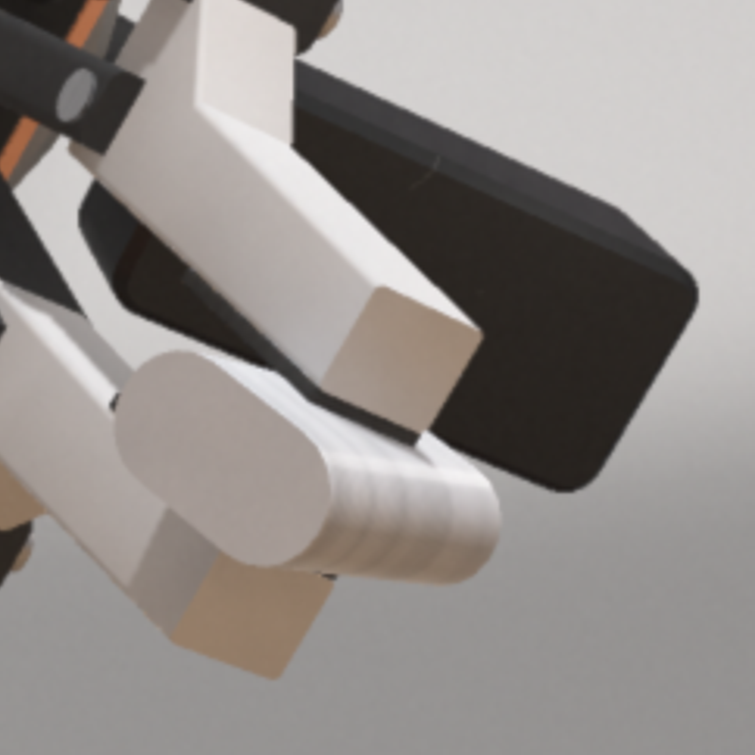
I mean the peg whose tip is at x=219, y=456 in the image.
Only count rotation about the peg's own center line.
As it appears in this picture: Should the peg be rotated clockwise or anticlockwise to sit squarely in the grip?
Anticlockwise
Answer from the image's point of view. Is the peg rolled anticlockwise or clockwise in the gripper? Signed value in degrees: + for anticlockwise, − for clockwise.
-2
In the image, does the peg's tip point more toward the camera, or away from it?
Toward
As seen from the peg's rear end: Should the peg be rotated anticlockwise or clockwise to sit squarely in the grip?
Clockwise
